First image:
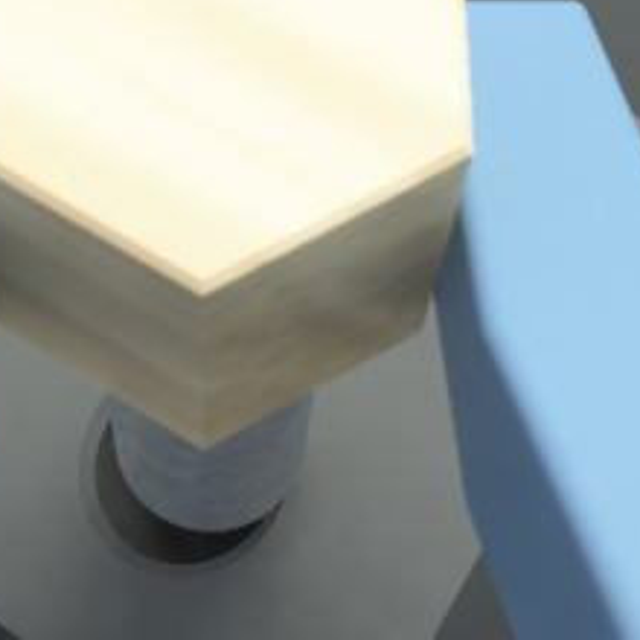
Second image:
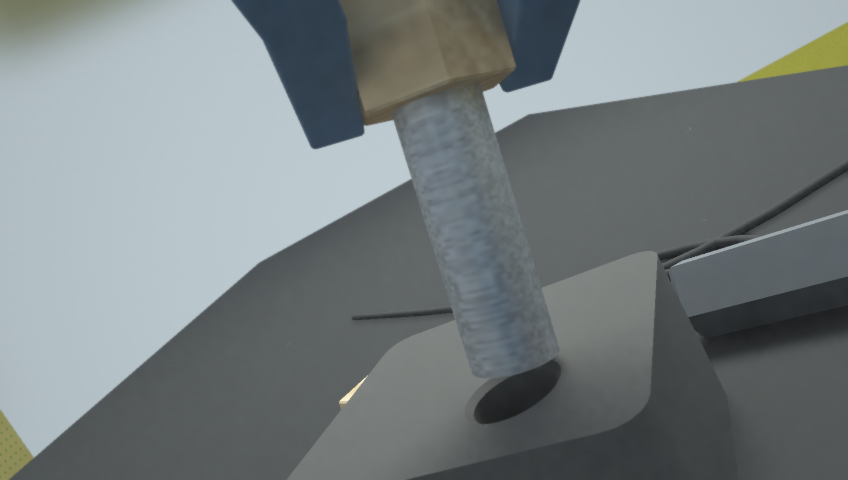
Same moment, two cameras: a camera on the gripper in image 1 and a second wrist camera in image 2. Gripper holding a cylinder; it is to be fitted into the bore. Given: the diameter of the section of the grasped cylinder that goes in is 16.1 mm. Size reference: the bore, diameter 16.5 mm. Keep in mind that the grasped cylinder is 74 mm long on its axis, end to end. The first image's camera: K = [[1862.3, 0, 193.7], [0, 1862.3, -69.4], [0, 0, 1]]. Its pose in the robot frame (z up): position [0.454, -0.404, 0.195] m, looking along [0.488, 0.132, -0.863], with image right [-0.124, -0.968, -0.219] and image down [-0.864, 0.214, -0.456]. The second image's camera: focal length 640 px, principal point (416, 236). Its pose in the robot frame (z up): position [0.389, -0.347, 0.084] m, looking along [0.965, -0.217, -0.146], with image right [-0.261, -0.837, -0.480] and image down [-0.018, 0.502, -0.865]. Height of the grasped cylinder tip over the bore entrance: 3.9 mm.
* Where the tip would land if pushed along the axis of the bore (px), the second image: (524, 377)
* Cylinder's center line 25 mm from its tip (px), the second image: (474, 225)
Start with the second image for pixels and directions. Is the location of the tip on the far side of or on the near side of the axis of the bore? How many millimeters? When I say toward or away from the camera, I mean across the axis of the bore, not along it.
1.9 mm to the far side
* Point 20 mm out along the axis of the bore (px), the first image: (124, 408)
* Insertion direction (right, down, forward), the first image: [0.22, 0.46, 0.86]
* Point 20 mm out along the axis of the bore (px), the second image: (458, 293)
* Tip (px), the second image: (515, 359)
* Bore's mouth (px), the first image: (183, 463)
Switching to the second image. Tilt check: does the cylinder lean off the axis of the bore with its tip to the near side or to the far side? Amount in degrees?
5° to the near side
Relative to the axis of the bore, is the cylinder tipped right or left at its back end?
Right
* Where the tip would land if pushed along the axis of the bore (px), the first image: (219, 443)
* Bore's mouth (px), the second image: (511, 389)
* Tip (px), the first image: (210, 433)
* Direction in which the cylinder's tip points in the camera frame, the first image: [0.01, 0.52, 0.86]
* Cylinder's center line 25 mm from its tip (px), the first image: (210, 335)
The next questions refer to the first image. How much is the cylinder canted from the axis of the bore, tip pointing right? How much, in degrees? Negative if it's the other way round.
-12
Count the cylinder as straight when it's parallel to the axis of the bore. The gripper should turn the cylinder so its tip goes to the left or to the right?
So the tip goes to the right.
